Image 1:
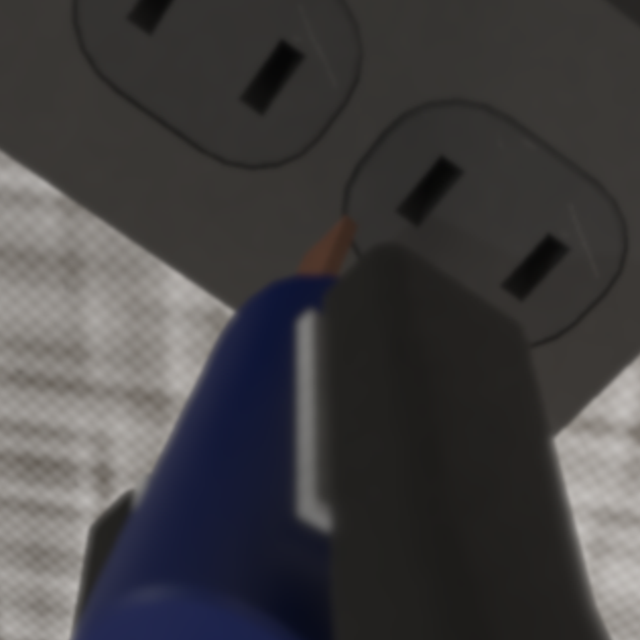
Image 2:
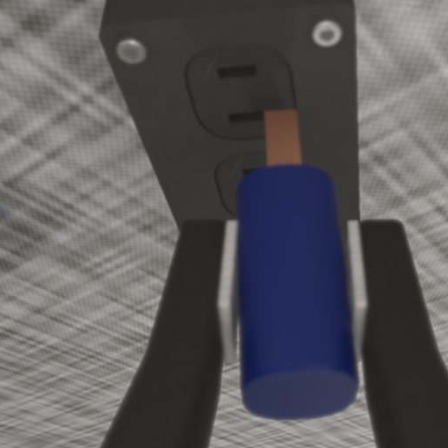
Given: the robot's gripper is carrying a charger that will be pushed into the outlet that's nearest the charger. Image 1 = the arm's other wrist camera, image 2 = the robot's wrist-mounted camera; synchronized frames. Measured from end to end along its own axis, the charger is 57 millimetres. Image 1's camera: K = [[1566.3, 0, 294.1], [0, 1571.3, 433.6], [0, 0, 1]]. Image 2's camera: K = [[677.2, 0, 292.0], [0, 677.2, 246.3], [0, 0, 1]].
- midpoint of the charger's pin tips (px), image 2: (280, 133)
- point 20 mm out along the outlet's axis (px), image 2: (240, 171)
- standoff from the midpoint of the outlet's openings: 6.4 mm
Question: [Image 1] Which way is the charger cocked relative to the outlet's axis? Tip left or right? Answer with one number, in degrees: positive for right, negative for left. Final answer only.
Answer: +1
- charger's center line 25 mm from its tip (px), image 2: (288, 233)
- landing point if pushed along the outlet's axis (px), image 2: (280, 111)
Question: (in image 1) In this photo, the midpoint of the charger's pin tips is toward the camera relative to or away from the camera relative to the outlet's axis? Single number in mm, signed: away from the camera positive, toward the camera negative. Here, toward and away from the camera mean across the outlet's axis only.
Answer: +4.6
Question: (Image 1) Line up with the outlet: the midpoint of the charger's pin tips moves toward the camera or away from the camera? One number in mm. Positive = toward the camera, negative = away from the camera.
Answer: +4.6
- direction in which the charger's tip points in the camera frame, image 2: [-0.06, -0.83, 0.55]
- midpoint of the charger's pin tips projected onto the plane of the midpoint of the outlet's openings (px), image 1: (393, 249)
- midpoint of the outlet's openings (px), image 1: (482, 230)
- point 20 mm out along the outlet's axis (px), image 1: (457, 338)
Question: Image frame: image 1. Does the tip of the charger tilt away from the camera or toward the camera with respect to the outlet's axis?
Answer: toward
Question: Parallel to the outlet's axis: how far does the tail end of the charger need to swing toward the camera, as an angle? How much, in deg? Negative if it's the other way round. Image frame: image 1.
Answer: +2
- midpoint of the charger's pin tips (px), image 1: (382, 281)
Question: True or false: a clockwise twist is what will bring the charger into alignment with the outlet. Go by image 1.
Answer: False
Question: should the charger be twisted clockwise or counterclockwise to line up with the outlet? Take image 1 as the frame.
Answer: counterclockwise
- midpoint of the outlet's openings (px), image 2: (242, 95)
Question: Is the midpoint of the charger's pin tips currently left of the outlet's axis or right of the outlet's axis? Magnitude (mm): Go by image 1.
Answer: left, 7.8 mm
